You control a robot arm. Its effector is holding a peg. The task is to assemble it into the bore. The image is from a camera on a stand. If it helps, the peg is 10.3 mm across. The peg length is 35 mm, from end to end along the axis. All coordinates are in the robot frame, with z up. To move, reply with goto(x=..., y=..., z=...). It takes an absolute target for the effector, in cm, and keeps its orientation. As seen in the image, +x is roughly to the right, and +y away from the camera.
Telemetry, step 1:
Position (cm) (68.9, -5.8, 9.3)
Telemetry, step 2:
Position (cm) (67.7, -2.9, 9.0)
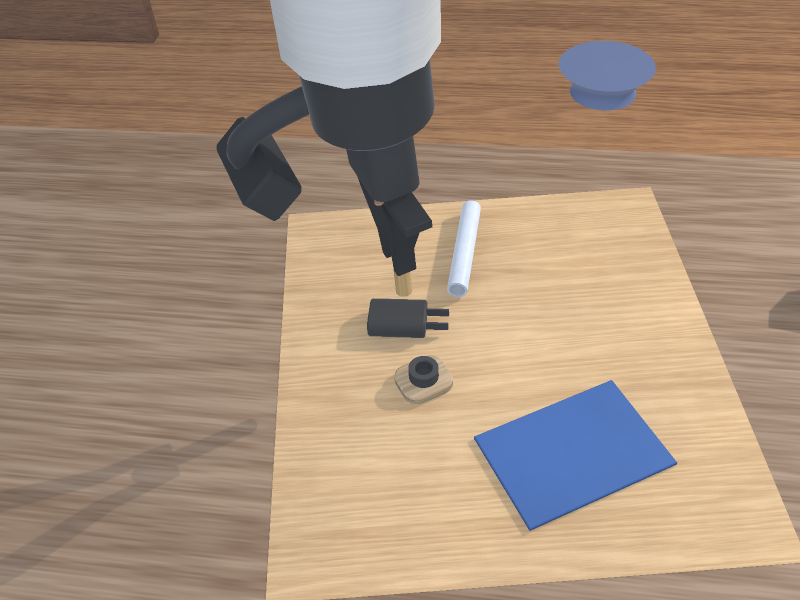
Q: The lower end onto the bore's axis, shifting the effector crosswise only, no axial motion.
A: goto(x=68.6, y=-5.2, z=9.0)
